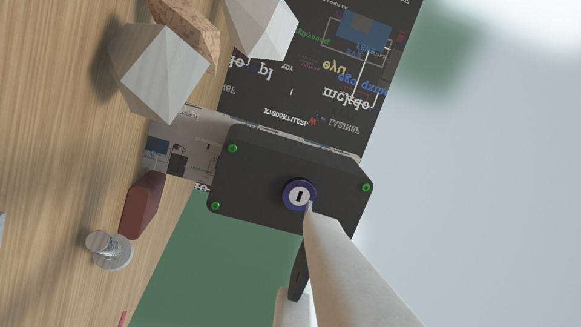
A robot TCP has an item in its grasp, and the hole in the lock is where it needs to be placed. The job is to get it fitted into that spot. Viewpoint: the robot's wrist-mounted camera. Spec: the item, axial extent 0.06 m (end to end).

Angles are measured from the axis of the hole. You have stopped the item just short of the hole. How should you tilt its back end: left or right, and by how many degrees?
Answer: Right, 11°
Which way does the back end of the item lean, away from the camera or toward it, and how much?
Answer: Away from the camera, 2 degrees.
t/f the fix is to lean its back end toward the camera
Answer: true
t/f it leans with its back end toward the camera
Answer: false
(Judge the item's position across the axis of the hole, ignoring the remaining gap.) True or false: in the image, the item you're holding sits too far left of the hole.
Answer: False
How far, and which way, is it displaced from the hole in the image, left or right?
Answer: 4.0 mm right
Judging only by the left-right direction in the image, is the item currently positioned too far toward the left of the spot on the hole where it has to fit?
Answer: No
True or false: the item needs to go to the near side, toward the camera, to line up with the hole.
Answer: False
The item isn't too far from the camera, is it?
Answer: No, it isn't.
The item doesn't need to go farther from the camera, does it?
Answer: Yes, it does.
